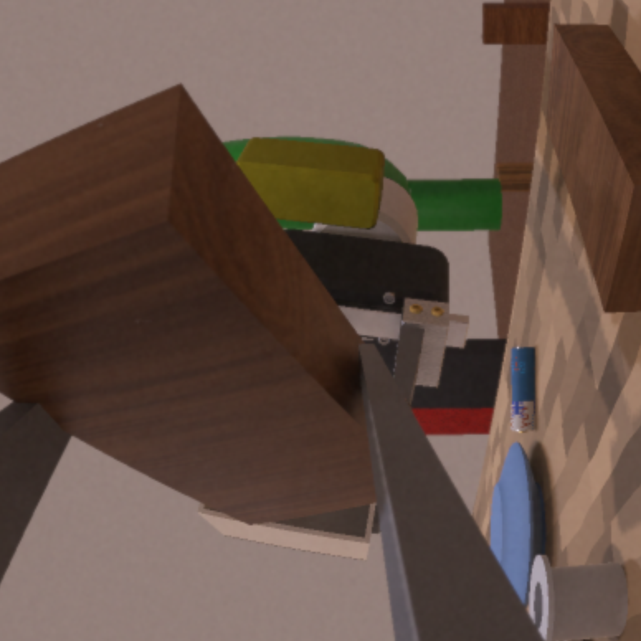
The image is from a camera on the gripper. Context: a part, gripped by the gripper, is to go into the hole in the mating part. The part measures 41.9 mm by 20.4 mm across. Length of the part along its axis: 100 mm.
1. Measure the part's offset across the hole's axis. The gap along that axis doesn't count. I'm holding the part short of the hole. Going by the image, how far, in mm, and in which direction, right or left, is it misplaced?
11.1 mm, right
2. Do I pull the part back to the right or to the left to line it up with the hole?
left
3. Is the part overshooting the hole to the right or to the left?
right
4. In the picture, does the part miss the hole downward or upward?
It misses downward in the picture.
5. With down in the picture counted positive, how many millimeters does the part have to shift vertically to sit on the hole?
-1.4 mm
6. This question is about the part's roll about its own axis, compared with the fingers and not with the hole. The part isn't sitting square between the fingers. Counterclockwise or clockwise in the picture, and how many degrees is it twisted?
Counterclockwise, 2°
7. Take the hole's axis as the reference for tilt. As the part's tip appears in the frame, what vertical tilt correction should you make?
Tip tilted up
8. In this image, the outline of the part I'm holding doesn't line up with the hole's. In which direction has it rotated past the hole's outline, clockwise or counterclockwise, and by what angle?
Counterclockwise, 16°.
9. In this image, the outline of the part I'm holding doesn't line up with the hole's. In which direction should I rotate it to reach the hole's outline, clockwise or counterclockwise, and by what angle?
Clockwise, 16°.
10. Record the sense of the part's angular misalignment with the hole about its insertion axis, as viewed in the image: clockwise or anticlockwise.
anticlockwise
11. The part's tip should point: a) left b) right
a
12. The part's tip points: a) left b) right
b
